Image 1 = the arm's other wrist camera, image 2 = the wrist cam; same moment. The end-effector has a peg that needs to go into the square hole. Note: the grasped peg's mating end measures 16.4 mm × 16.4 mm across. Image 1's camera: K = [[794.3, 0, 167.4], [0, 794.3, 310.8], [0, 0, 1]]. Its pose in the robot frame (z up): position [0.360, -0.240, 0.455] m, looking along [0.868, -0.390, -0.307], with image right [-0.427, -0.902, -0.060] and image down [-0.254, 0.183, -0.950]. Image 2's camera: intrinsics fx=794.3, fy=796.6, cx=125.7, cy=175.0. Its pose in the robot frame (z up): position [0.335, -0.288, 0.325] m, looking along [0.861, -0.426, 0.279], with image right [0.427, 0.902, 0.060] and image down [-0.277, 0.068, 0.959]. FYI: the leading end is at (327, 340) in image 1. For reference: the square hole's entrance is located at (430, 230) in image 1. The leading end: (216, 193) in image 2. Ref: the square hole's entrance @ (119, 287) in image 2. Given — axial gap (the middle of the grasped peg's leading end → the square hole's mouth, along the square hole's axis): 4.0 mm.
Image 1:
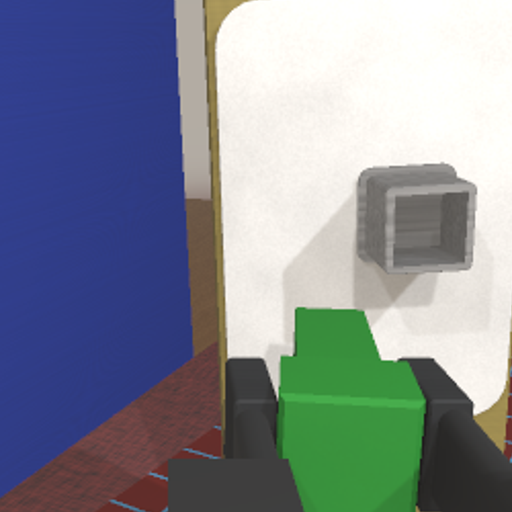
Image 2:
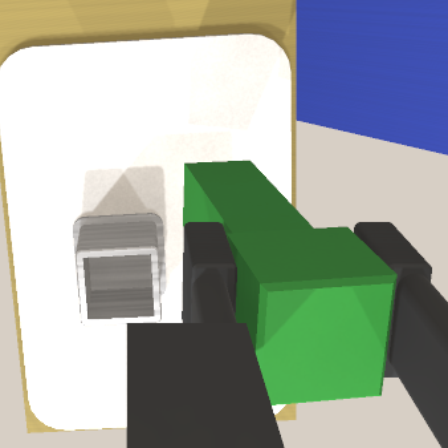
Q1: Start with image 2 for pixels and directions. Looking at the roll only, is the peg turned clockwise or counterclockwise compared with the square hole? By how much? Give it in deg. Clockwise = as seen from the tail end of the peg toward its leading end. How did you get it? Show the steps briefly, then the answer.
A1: Across its leading end, its midline runs from (183, 194) to (248, 191)
Matched to the square hole, that would run from (183, 196) to (248, 189)
So it's rolled about 3° clockwise
So: Clockwise, 3°
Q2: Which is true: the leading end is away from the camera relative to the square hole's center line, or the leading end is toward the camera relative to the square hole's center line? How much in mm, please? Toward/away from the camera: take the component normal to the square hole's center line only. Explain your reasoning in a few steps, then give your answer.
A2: Image 2: leading end at (216, 193), square hole at (119, 287)
Image 1: leading end at (327, 340), square hole at (430, 230)
Let g be the gap along the axis, d the offset away from image 2's camera, and s the offset to the right in image 2
s ≈ 27.3 mm
In image 2 it looks -23.7 mm out along the axis: 0.41 g + 0.9 d - 0.14 s = -23.7
In image 1 it looks -4.2 mm out along the axis: 0.37 g - 0.59 d - 0.72 s = -4.2
Solving: g = 3.8 mm, d = -23.8 mm
So: Toward, 23.8 mm
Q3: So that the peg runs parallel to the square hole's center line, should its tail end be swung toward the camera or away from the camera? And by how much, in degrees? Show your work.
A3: Leading end at (216, 193)
50 mm back along its center line: (283, 286)
If it were straight, that would be at (243, 274)
The difference has a component of 18.2 px away from the camera
At about 4.93 px/mm, that's 18.2 / 4.93 = 3.7 mm
Its tail end leans asin(3.7 / 50) = 4° that way, so its leading end points toward the camera
So: Toward, 4°
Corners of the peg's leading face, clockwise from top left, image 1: (295, 307), (363, 309), (359, 373), (292, 370)
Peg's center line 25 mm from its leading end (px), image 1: (332, 373)
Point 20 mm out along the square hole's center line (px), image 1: (459, 249)
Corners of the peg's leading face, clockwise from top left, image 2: (184, 163), (250, 160), (246, 222), (182, 225)
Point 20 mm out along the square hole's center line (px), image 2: (117, 322)
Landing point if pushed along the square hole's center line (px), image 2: (214, 188)
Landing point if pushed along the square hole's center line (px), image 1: (324, 335)
